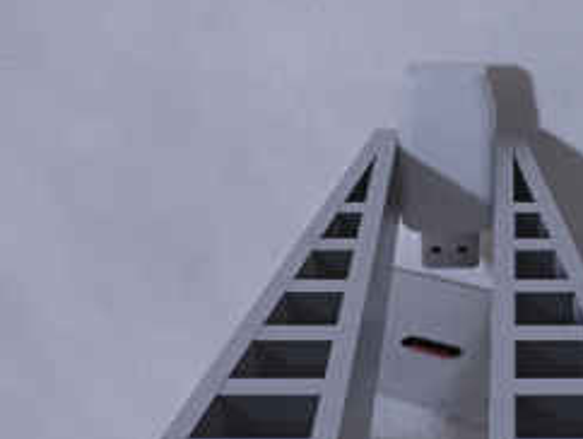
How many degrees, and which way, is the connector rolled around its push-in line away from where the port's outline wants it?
23° counterclockwise.
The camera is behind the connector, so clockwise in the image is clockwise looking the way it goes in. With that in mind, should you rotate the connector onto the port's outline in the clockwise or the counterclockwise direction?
Rotate it in the clockwise direction.
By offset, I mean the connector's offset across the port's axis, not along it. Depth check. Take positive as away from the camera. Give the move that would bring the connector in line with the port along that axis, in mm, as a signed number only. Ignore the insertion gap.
-6.4
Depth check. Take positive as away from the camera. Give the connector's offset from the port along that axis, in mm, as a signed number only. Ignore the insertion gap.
+6.4
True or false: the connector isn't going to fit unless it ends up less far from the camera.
True
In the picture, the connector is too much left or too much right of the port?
Too much right
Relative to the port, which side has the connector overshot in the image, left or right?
Right
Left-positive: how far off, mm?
-2.9 mm
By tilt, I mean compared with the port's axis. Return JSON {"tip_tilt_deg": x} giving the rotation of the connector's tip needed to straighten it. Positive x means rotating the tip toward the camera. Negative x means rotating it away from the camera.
{"tip_tilt_deg": 2}
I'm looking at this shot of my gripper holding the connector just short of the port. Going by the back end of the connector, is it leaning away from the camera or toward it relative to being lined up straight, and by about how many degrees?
Toward the camera, 2°
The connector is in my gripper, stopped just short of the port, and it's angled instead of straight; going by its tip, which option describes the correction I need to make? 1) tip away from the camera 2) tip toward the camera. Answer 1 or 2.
2
